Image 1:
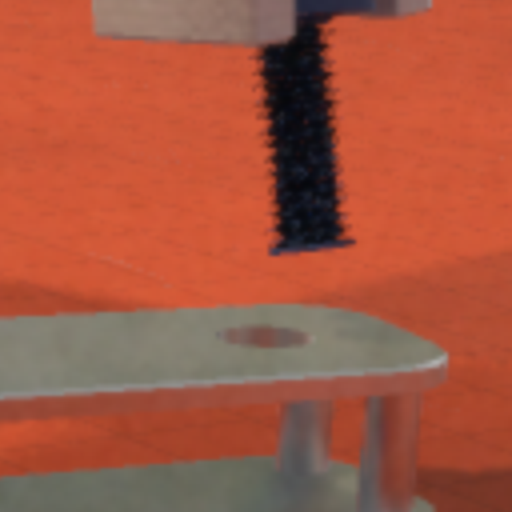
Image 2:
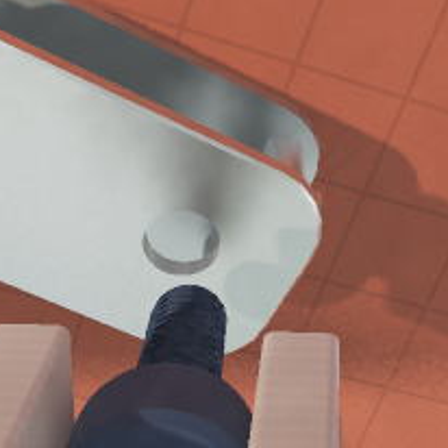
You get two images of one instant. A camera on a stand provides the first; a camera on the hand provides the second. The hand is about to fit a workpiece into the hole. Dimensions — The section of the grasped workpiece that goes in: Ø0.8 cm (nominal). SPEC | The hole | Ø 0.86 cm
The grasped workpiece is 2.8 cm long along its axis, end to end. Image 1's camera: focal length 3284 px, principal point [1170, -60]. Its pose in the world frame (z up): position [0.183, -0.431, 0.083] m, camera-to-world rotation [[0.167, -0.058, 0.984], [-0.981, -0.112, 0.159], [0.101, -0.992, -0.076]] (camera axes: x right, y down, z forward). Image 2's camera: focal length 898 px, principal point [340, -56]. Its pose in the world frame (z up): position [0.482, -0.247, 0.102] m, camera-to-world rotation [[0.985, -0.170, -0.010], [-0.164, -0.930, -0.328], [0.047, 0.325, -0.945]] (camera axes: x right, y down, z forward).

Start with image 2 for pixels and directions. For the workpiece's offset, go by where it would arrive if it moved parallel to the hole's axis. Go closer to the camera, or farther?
Closer.
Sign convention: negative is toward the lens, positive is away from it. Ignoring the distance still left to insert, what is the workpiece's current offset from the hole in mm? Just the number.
2.8
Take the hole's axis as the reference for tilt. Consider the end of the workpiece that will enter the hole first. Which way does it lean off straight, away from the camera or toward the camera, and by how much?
Away from the camera, 13°
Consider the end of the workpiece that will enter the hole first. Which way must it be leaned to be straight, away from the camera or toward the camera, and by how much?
Toward the camera, 13°
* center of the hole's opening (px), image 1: [265, 336]
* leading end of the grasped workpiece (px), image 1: [312, 250]
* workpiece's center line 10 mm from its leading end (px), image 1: [301, 139]
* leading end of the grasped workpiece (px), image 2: [188, 318]
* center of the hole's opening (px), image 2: [181, 243]
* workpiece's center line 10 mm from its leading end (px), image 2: [179, 373]
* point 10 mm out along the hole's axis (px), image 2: [169, 306]
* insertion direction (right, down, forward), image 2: [-0.05, -0.33, 0.94]
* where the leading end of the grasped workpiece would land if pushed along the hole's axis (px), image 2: [197, 266]
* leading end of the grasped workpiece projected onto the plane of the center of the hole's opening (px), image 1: [305, 339]
